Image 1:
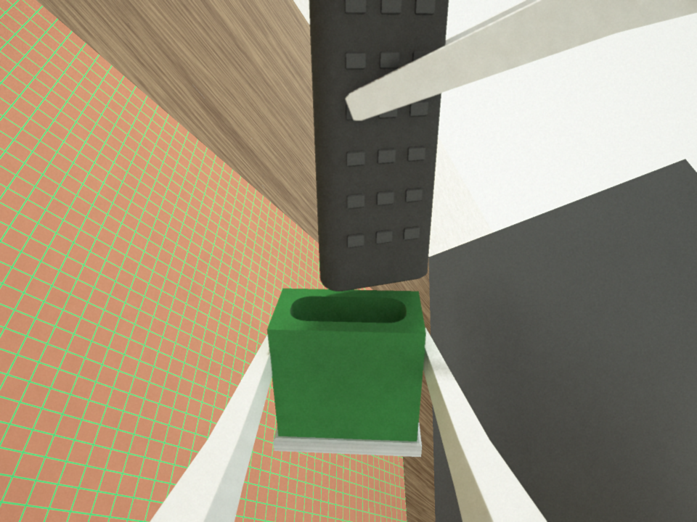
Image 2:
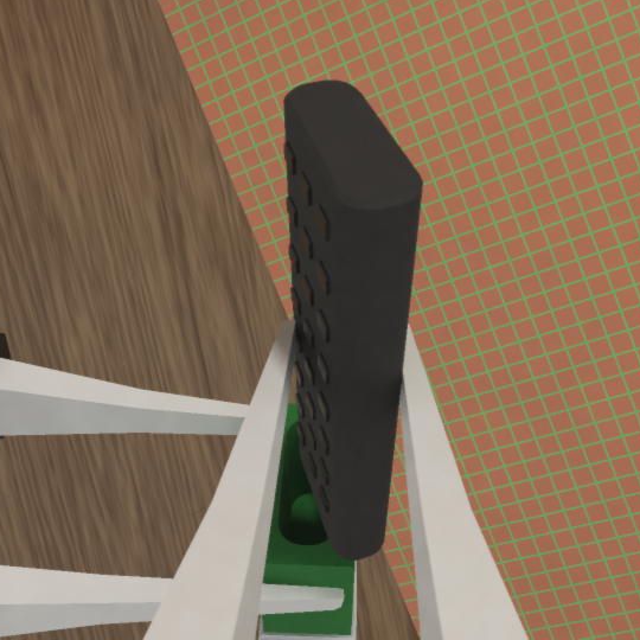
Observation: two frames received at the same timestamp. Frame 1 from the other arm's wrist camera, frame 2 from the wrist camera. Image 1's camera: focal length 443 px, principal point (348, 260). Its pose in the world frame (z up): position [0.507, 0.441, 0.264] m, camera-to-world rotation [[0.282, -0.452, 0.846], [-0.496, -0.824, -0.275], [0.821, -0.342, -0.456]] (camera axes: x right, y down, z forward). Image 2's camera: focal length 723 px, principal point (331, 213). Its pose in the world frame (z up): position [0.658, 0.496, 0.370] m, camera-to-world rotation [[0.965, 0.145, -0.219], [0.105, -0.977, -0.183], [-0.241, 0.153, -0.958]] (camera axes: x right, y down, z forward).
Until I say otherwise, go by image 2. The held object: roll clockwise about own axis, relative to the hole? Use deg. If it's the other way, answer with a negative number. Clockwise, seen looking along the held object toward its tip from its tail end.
-21
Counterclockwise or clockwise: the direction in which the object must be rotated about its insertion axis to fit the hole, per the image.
clockwise
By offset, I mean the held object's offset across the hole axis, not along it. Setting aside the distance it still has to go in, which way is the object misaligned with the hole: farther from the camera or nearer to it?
Nearer
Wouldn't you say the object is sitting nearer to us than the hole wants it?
Yes
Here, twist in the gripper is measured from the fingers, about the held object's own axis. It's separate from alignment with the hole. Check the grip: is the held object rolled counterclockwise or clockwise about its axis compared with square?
counterclockwise
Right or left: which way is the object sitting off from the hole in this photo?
right
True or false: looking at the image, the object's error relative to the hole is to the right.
True
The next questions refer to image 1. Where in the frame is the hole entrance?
(348, 308)
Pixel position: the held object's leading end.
(374, 276)
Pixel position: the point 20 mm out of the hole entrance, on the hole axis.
(347, 252)
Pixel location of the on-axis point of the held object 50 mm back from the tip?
(377, 118)
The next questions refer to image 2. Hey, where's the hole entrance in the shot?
(309, 477)
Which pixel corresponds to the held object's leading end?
(340, 492)
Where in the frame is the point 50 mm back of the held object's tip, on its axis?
(342, 371)
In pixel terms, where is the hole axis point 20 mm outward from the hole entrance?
(308, 435)
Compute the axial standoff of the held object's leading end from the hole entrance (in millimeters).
7.4 mm
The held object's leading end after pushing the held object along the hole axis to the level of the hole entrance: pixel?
(339, 507)
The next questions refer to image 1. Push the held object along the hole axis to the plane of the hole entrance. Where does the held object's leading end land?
(373, 296)
